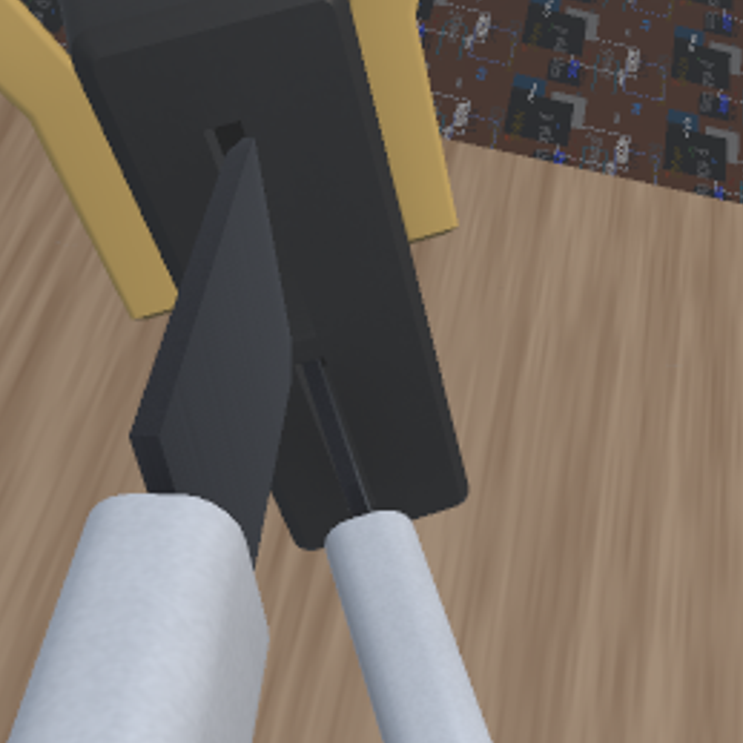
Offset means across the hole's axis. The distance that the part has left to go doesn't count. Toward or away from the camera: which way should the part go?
Away from the camera

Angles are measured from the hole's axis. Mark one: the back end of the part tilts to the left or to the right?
left

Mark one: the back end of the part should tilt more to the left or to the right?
right

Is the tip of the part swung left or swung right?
It's swung right.

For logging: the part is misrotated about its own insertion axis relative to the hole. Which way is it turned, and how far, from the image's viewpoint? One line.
clockwise 9 degrees

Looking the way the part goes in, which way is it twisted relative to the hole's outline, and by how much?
Clockwise, 9°

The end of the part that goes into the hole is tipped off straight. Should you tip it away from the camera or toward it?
toward
